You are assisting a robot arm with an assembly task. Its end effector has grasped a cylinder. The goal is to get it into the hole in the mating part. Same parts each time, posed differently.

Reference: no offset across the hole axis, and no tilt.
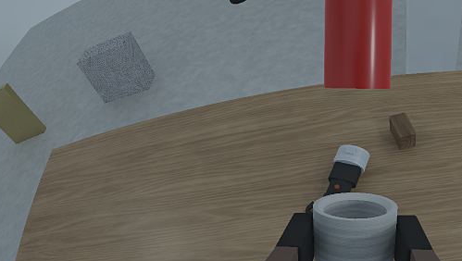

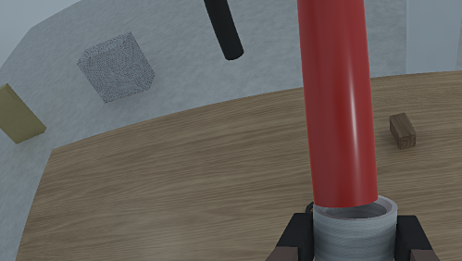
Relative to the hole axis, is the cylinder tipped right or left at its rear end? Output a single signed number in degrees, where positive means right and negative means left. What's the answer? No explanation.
-5
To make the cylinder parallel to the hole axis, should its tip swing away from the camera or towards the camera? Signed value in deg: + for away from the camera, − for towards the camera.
5

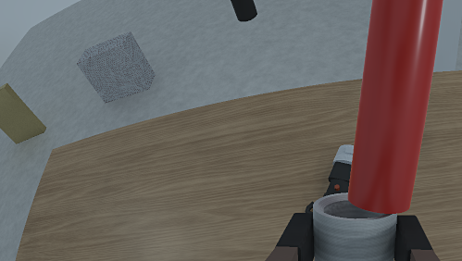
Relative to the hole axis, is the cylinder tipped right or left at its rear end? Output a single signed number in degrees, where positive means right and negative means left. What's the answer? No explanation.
6
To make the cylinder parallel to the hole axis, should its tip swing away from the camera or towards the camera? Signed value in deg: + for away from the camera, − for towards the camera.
-2

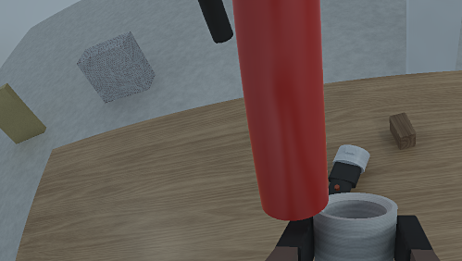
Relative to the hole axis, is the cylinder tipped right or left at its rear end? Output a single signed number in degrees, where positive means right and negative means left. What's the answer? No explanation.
-2
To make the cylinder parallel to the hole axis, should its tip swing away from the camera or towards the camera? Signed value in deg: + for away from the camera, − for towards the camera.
-17

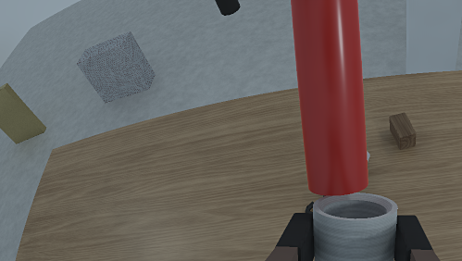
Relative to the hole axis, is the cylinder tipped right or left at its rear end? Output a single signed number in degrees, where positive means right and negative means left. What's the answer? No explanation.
-4
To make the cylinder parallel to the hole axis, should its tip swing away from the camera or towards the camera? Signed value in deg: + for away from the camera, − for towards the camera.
-4

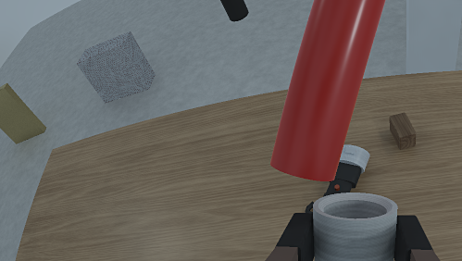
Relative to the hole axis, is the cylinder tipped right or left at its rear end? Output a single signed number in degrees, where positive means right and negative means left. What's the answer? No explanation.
15
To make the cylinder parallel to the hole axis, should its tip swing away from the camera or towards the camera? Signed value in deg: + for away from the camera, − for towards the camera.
3

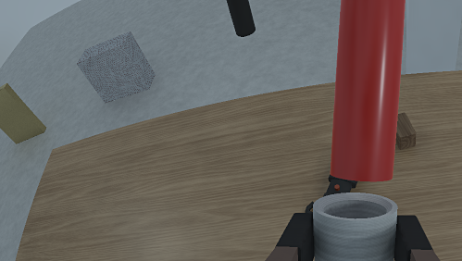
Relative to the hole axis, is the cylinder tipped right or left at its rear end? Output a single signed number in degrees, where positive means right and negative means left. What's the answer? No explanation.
3
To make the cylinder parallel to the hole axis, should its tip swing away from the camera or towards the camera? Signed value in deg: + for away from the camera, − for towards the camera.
5

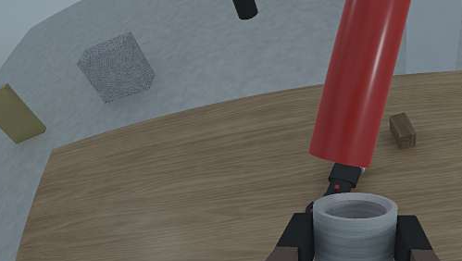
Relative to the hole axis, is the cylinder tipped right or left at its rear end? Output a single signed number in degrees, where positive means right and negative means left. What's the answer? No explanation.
13
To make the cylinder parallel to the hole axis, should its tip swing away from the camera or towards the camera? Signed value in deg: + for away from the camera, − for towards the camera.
6
